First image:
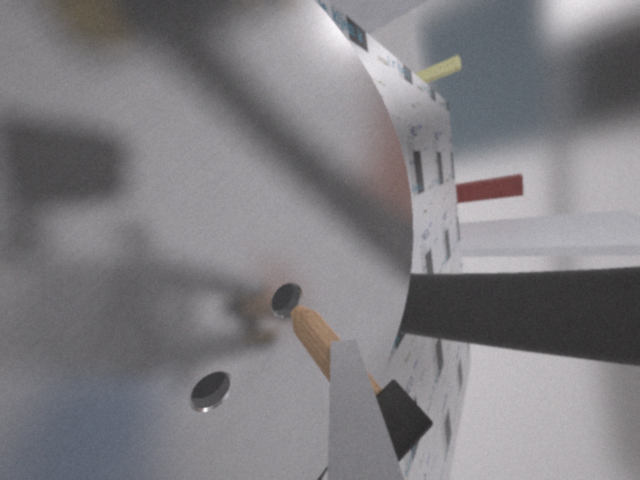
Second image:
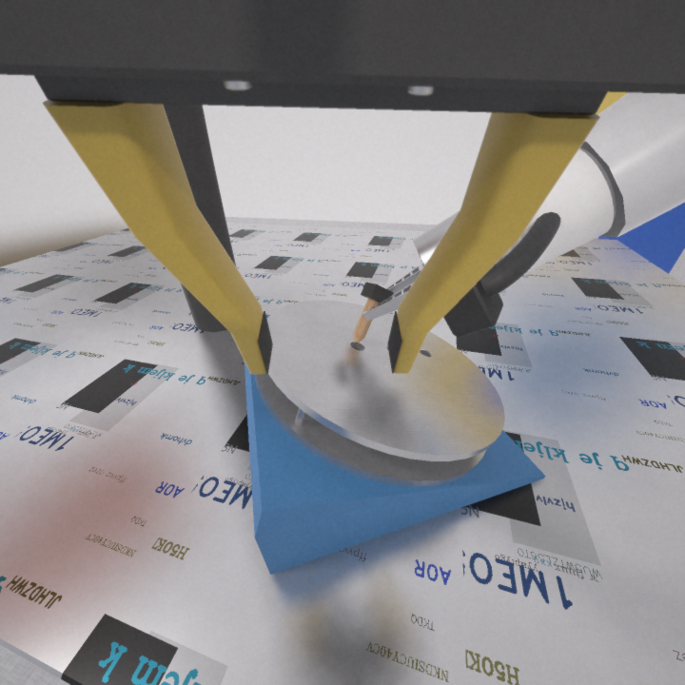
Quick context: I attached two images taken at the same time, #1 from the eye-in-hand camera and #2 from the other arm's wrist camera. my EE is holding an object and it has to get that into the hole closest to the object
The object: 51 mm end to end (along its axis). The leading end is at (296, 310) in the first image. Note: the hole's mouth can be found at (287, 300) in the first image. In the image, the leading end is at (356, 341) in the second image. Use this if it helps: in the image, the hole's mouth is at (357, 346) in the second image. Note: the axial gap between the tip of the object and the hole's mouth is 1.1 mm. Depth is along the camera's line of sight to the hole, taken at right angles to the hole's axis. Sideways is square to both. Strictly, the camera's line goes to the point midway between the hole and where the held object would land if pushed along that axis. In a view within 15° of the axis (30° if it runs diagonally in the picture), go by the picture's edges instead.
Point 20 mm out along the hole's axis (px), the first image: (323, 324)
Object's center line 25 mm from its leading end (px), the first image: (339, 365)
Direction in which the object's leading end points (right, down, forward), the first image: [-0.59, -0.55, 0.60]
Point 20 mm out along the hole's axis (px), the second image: (365, 326)
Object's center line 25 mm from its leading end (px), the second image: (367, 315)
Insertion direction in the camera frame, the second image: [-0.28, 0.84, 0.47]
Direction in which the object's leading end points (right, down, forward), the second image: [-0.39, 0.91, 0.12]
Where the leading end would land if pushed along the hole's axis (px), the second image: (355, 342)
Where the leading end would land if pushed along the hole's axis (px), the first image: (295, 309)
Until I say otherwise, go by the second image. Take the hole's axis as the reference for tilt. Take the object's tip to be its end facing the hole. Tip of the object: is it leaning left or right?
Left.
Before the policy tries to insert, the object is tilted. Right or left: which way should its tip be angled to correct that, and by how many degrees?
Right, 3 degrees
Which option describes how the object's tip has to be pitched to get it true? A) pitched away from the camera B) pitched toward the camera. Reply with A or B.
A
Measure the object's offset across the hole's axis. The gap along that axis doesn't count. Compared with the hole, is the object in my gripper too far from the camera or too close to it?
It's too far from the camera.
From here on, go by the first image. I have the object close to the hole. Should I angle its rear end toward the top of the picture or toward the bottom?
Top
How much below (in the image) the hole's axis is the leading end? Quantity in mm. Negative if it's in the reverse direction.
1
